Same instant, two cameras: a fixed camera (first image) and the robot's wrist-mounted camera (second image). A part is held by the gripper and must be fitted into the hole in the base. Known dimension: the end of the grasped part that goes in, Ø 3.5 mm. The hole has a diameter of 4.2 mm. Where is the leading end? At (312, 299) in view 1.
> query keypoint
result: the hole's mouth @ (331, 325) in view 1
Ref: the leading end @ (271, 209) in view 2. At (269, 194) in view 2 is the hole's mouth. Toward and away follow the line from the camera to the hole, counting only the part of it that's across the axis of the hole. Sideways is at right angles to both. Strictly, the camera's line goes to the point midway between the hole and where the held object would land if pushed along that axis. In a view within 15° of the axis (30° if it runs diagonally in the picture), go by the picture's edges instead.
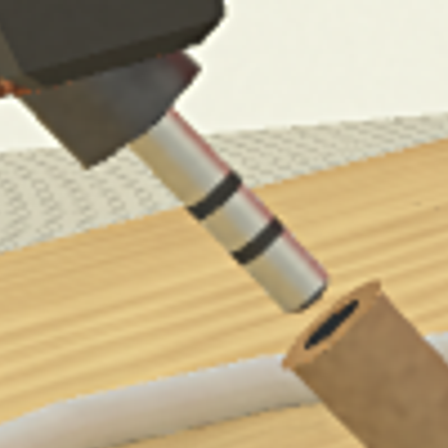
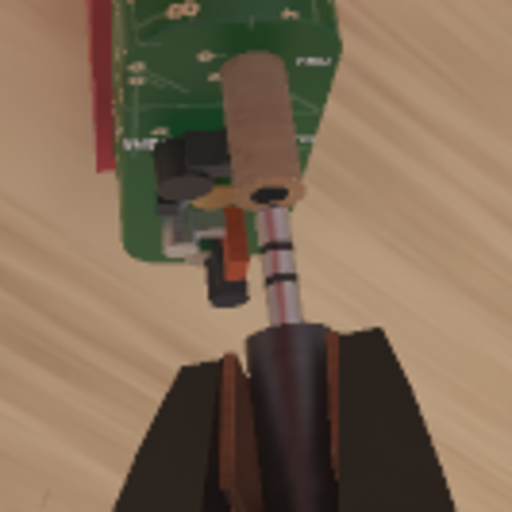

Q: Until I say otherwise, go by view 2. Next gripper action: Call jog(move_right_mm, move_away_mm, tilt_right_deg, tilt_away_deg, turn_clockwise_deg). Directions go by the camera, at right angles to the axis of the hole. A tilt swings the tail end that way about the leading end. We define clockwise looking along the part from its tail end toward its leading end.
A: jog(0.1, 0.2, 0, 0, 0)
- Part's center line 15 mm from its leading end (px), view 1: (129, 103)
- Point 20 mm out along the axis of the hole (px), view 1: (87, 63)
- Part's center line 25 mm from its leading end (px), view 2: (303, 446)
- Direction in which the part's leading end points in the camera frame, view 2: [-0.13, -0.93, 0.35]
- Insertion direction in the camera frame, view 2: [-0.13, -0.93, 0.35]
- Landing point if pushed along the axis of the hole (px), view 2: (269, 193)
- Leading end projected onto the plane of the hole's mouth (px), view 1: (334, 322)
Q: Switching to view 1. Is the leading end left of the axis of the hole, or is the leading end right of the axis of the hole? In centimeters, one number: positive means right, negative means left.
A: 0.0
